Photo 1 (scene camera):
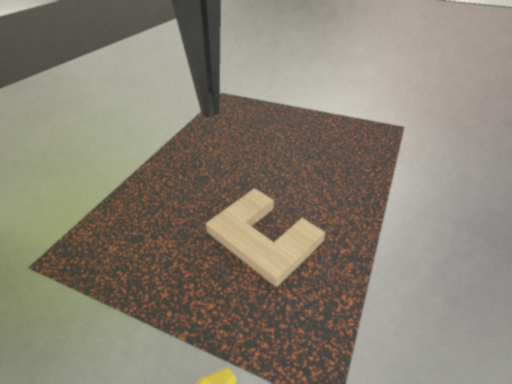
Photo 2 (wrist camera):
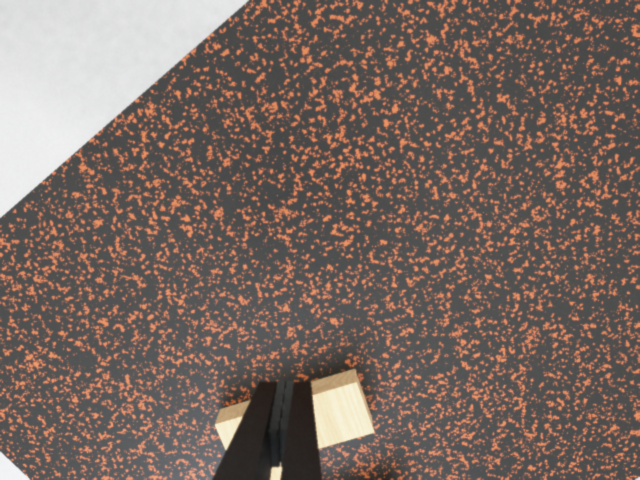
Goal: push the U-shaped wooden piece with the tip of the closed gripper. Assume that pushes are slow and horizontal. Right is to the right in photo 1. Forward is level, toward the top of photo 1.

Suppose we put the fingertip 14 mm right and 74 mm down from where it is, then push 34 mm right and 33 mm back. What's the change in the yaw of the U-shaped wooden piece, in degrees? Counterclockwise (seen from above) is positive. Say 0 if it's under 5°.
-18
